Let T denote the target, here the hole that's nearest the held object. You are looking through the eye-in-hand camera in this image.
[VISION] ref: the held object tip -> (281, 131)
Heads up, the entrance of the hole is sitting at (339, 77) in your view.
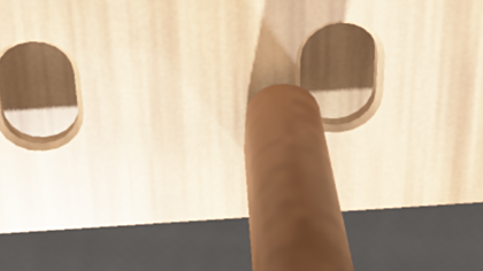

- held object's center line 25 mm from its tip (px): (297, 245)
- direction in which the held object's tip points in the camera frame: [0.02, -0.41, 0.91]
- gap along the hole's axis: 2.0 mm
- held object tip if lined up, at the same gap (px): (342, 85)
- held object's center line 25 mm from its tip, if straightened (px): (309, 244)
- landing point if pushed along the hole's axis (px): (279, 123)

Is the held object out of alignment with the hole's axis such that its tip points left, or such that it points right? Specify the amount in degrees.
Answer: right, 3°

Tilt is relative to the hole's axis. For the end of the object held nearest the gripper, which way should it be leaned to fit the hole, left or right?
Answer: right

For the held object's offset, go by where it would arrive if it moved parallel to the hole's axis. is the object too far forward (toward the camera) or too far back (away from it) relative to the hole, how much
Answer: too far back, 4.8 mm

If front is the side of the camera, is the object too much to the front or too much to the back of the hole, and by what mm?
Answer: Too much to the back, 4.8 mm.

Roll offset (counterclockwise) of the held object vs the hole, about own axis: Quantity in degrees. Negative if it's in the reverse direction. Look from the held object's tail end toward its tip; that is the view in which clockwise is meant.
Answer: -3

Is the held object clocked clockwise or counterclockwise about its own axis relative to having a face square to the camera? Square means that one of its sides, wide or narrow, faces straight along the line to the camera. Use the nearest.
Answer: clockwise
